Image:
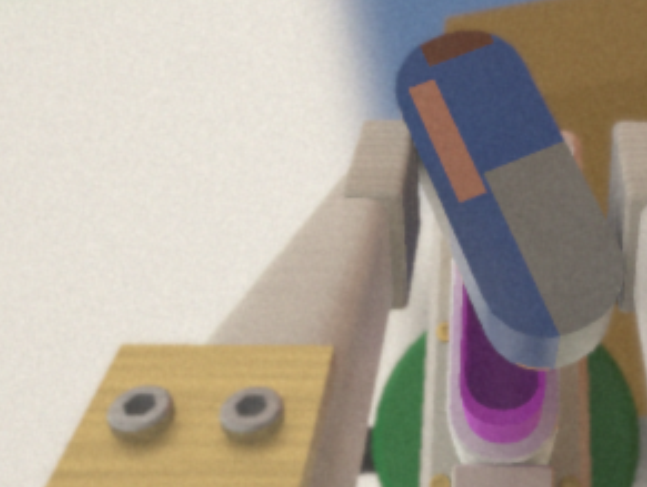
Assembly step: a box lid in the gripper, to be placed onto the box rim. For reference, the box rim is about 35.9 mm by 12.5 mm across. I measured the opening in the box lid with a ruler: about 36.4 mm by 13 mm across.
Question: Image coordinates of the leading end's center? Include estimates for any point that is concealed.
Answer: (504, 221)

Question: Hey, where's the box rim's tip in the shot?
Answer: (503, 302)

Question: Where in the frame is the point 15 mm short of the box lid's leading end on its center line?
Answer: (504, 172)

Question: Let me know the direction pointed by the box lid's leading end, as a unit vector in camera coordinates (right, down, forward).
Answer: [0.00, 0.44, 0.90]

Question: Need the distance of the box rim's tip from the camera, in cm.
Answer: 14.5 cm

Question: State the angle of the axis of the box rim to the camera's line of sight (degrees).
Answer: 17°

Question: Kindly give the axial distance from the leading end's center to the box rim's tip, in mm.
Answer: 26.9 mm

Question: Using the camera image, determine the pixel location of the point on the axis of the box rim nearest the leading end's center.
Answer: (502, 239)

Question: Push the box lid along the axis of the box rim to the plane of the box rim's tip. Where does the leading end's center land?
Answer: (505, 287)

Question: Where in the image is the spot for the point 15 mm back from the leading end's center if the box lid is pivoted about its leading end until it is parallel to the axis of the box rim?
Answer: (504, 172)

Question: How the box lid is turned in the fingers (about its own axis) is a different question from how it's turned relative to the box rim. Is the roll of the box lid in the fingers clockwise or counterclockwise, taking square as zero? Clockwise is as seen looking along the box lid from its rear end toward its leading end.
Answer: Counterclockwise

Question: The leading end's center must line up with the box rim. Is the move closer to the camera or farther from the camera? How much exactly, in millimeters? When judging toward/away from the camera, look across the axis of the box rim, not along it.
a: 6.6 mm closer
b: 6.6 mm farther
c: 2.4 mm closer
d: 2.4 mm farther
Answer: c

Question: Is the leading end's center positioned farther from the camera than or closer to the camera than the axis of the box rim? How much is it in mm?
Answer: Farther, 2.4 mm

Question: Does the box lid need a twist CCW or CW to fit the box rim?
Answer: It needs a 24° twist CW.

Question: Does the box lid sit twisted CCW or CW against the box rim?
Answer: It sits twisted 24° CCW.

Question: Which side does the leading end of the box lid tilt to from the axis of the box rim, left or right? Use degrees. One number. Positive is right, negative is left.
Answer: 0
